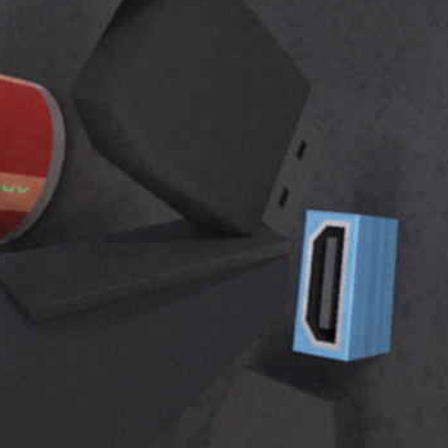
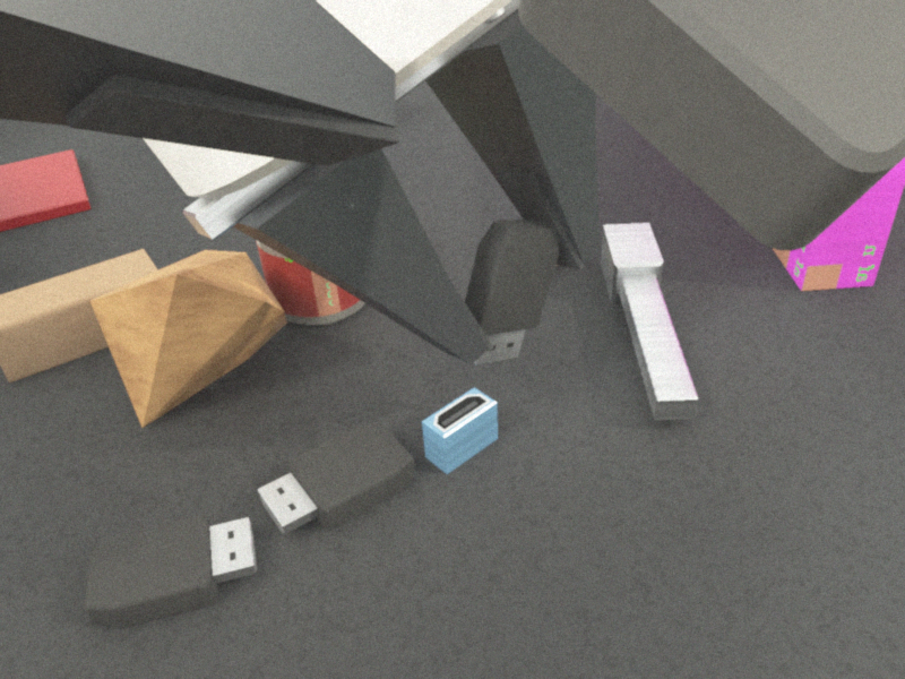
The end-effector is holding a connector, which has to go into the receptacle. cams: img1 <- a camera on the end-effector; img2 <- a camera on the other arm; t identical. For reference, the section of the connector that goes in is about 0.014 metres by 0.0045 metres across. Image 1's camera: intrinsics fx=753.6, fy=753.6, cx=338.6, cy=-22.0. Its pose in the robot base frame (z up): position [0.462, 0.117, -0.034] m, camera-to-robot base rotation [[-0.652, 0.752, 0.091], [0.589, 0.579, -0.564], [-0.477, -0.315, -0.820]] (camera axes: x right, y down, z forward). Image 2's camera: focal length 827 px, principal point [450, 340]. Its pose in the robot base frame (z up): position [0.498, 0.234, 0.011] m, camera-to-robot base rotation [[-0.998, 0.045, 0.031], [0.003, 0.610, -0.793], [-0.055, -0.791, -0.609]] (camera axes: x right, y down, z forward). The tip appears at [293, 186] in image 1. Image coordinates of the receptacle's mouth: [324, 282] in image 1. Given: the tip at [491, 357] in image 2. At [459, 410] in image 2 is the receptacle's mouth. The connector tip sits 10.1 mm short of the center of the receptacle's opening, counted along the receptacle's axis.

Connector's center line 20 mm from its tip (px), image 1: [210, 106]
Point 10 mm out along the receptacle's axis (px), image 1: [284, 283]
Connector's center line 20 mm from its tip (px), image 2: [510, 283]
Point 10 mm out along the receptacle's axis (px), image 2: [457, 379]
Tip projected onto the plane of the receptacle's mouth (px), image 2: [492, 388]
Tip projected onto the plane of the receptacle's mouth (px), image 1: [332, 192]
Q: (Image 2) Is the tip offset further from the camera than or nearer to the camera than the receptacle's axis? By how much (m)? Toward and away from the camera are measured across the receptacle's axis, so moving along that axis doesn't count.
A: 0.0077 m further
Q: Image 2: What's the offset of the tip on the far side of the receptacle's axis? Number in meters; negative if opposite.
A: 0.0077
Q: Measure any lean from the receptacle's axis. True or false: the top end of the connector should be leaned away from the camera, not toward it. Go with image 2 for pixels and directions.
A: False
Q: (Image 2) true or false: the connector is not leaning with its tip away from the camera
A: true
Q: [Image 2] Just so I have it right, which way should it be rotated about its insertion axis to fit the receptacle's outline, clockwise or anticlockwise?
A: Anticlockwise
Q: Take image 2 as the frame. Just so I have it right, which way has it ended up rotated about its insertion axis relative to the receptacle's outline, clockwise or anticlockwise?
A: Clockwise
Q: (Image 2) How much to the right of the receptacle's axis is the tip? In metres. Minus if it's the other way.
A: 0.0084
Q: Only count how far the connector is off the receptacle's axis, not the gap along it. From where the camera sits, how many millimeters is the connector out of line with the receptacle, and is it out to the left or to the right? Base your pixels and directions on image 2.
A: 8.4 mm, to the right
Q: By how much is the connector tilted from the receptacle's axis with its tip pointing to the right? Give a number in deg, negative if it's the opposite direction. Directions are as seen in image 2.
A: -15
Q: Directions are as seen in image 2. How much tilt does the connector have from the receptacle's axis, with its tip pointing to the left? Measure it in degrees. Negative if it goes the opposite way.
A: 15
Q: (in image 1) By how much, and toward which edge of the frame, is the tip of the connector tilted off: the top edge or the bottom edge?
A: 20° toward the bottom edge
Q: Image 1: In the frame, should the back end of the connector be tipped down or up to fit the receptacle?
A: down
